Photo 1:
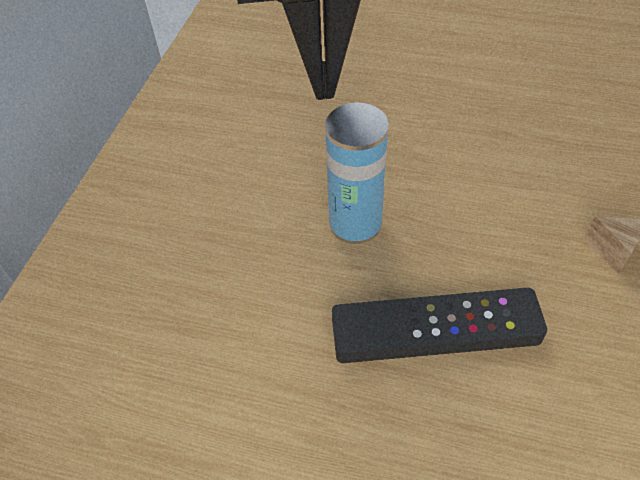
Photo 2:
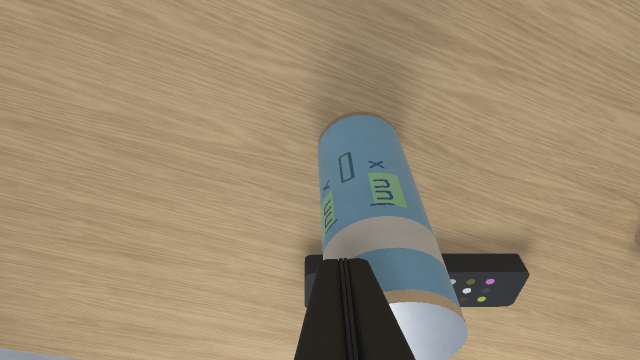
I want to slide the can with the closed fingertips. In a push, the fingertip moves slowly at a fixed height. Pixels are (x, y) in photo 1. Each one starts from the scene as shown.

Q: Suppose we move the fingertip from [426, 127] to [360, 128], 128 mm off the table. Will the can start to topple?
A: Yes.

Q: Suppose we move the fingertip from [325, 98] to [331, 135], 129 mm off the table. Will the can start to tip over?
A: Yes
